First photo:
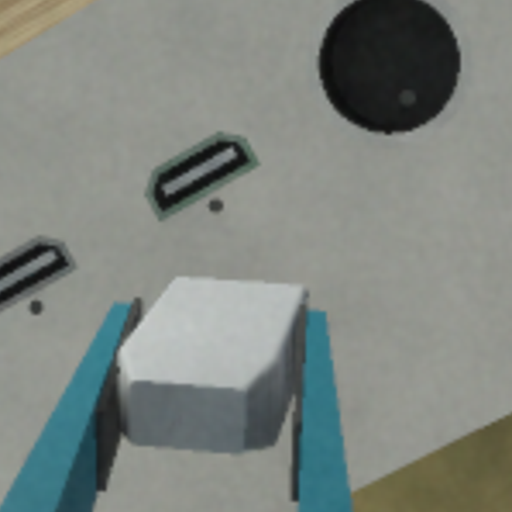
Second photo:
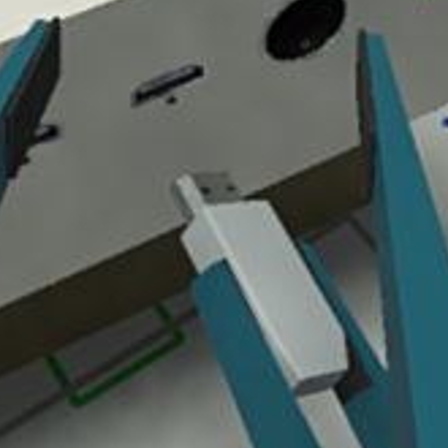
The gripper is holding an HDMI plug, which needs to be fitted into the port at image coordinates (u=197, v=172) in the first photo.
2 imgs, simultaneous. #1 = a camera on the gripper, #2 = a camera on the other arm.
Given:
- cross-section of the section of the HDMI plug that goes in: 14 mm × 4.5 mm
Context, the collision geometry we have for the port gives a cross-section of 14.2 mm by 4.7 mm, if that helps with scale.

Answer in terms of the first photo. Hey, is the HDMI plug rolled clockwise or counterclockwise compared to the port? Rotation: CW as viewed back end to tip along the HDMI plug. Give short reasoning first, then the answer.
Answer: Across its tip, its midline runs from (196, 294) to (305, 302)
Matched to the port, that would run from (203, 323) to (297, 272)
So it's rolled about 32° clockwise
Answer: clockwise

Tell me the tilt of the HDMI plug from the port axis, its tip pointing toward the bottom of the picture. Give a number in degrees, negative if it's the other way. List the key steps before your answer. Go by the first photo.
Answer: Tip at (250, 298)
30 mm back along its center line: (210, 373)
If it were straight, that would be at (197, 350)
The difference has a component of 23.4 px toward the bottom of the picture
At about 9.37 px/mm, that's 23.4 / 9.37 = 2.5 mm
Its back end leans asin(2.5 / 30) = 5° that way, so its tip points toward the top of the picture
Answer: -5

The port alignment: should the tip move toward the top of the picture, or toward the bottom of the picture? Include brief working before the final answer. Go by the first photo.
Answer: Tip at (250, 298), port at (197, 172)
Gap along the axis ≈ 11.0 mm
Pushed straight in, it lands at (265, 283)
Its miss has a component of 109.4 px toward the bottom of the picture
Scale that way ≈ 7.42 px/mm
Offset = 109.4 / 7.42 = 14.7 mm
Answer: up

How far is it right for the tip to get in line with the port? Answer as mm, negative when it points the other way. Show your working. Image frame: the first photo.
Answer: Tip at (250, 298), port at (197, 172)
Gap along the axis ≈ 11.0 mm
Pushed straight in, it lands at (265, 283)
Its miss has a component of 68.3 px right
Scale that way ≈ 7.27 px/mm
Offset = 68.3 / 7.27 = 9.4 mm
Answer: -9.4

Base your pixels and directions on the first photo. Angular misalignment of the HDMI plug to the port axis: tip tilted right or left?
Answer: left
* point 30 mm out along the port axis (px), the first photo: (139, 197)
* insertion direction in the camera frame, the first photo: [0.22, -0.05, 0.97]
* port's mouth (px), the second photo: (169, 82)
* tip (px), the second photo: (202, 179)
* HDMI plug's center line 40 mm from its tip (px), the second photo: (306, 367)
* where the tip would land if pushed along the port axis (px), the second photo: (177, 137)
